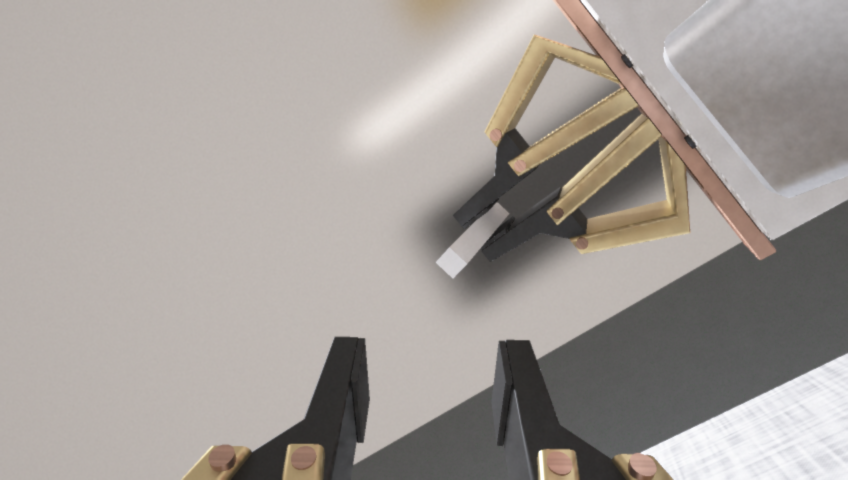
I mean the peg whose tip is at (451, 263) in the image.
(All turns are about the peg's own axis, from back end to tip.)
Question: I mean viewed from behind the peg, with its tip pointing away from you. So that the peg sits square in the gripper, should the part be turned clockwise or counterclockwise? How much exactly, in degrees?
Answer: 9.8 deg counterclockwise

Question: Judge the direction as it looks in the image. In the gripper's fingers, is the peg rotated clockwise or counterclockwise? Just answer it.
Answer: counterclockwise

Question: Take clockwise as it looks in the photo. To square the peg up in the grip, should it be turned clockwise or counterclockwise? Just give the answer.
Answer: clockwise
